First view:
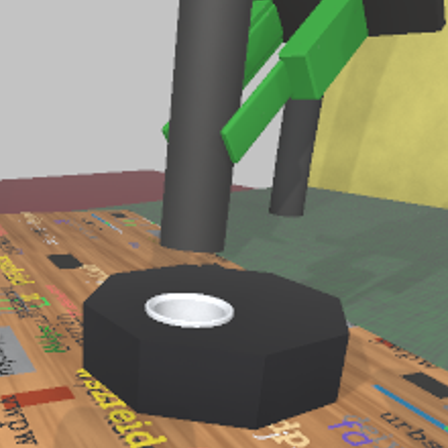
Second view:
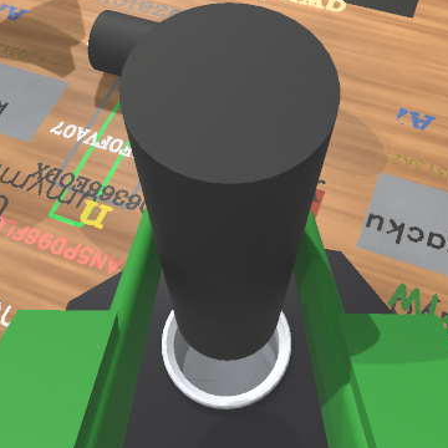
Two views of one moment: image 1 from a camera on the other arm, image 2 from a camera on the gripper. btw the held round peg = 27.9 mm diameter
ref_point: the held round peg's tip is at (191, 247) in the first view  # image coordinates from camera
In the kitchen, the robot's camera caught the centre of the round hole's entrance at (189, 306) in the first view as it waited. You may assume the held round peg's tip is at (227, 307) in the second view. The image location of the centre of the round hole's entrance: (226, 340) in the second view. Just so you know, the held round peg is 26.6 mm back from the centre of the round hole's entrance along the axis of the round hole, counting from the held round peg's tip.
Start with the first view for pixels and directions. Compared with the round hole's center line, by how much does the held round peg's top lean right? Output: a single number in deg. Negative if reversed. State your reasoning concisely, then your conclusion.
Bottom at (191, 247)
50 mm back along its center line: (203, 122)
If it were straight, that would be at (200, 122)
The difference has a component of 2.9 px right
At about 2.51 px/mm, that's 2.9 / 2.51 = 1.2 mm
Its top leans asin(1.2 / 50) = 1° that way, so its bottom points left
So: 1
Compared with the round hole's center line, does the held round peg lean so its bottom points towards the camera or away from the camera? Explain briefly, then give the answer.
If it were straight, the held round peg would be seen about 76° from end-on
It's seen about 82° from end-on
Its top leans 82 - 76 = 6° away from the camera, so its bottom points towards the camera
So: Towards
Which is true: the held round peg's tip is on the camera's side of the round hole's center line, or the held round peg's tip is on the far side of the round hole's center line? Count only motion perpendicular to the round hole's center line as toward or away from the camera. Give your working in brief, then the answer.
The first view: bottom at (191, 247), round hole at (189, 306)
The second view: bottom at (227, 307), round hole at (226, 340)
Let g be the gap along the axis, d the offset away from the first view's camera, and s the offset to the right in the first view
s ≈ -1.1 mm
In the first view it looks 25.4 mm out along the axis: 0.94 g + 0.33 d = 25.4
In the second view it looks 8.4 mm out along the axis: 0.32 g - 0.8 d - 0.51 s = 8.4
Solving: g = 26.7 mm, d = 0.9 mm
So: Far side
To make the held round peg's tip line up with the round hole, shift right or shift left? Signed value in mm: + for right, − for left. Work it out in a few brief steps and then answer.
Bottom at (191, 247), round hole at (189, 306)
Gap along the axis ≈ 26.6 mm
Pushed straight in, it lands at (187, 305)
Its miss has a component of 2.4 px left
Scale that way ≈ 2.25 px/mm
Offset = 2.4 / 2.25 = 1.1 mm
So: 1.1
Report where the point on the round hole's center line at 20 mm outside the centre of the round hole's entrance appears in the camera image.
(192, 262)
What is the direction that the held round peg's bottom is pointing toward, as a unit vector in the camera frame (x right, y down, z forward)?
[-0.08, 0.95, 0.30]
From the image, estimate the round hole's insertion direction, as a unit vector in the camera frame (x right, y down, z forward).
[-0.05, 0.92, 0.39]
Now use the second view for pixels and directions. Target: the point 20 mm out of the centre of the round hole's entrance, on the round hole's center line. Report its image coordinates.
(223, 316)
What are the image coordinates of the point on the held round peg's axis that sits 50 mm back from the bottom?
(228, 233)
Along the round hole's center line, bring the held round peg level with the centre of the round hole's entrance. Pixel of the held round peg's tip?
(230, 340)
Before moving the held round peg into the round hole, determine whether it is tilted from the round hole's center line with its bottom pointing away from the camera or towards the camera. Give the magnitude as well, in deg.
Away, 5°
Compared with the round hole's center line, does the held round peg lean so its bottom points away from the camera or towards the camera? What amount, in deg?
Away, 5°
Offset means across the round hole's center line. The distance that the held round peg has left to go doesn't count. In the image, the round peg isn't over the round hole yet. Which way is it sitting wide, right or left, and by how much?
Right, 1.4 mm
